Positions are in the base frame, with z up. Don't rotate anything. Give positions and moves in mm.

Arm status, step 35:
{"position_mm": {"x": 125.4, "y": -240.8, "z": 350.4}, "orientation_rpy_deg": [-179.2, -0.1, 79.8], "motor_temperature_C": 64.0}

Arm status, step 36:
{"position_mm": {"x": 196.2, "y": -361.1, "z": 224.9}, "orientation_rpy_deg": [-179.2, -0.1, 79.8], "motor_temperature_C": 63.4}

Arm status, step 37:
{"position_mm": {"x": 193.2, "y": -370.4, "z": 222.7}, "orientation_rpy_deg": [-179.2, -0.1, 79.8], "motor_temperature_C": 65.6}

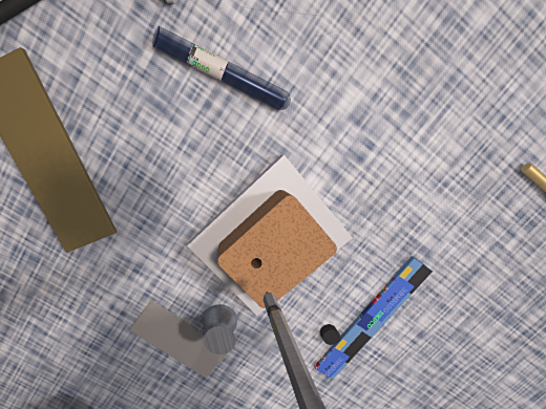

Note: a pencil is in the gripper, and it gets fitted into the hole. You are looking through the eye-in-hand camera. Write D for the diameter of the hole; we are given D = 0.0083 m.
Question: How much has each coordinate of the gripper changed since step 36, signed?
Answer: {"x": -3.0, "y": -9.3, "z": -2.2}
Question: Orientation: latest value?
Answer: [-179.2, -0.1, 79.8]
